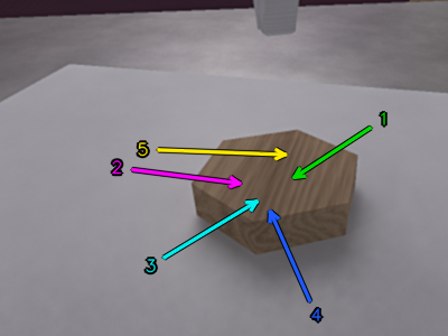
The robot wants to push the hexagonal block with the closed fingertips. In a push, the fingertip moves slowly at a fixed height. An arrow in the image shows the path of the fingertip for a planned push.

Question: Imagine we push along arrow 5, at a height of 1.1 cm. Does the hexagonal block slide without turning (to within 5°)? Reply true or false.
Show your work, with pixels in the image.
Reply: The push goes from (158, 149) to (284, 154).
In the image, it goes mostly right.
The center of mass is at (279, 184). Projected to the push's height, it's at (279, 176).
The push's line passes above the center of mass.
Pushing right, above the center of mass, turns it clockwise.
Answer: false
